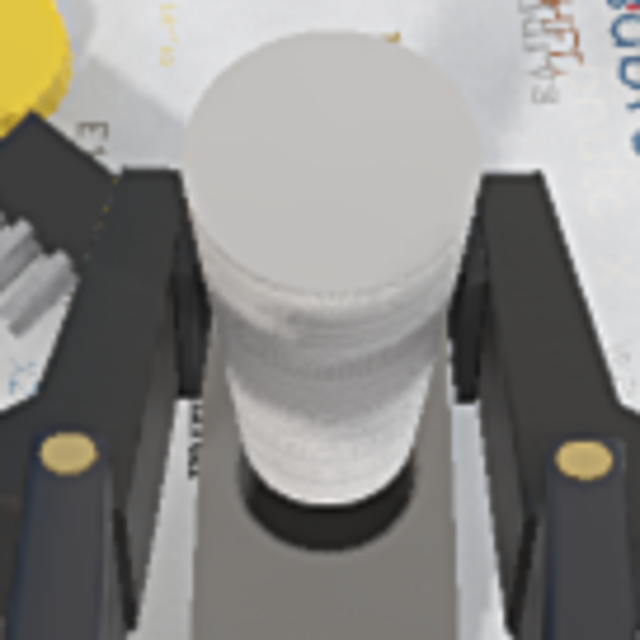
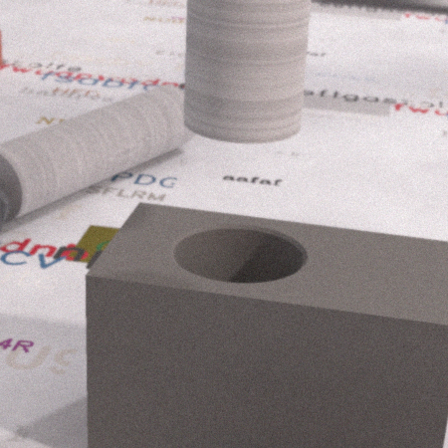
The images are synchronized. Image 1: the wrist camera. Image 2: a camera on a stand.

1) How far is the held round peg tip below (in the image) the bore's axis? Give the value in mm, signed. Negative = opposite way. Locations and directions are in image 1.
-1

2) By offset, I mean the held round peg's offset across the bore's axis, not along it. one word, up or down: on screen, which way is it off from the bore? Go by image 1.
up

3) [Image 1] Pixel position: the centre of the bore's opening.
[326, 470]

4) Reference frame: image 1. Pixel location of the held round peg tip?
[328, 426]

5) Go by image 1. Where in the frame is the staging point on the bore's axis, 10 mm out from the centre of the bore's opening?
[326, 459]

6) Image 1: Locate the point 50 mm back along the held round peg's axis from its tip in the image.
[329, 342]

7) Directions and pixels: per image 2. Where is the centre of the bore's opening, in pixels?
[238, 252]

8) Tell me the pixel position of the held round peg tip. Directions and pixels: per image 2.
[242, 123]

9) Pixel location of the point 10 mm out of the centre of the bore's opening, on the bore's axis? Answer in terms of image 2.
[240, 215]

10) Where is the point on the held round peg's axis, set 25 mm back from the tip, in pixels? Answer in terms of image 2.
[248, 17]

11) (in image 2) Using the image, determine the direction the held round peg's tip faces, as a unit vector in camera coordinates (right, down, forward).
[-0.06, 0.89, 0.46]

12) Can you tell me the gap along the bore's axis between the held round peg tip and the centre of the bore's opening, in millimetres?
33 mm

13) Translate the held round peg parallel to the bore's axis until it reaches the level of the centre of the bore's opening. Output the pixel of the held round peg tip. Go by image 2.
[235, 251]

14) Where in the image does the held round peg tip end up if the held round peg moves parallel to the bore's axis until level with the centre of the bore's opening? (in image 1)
[327, 465]
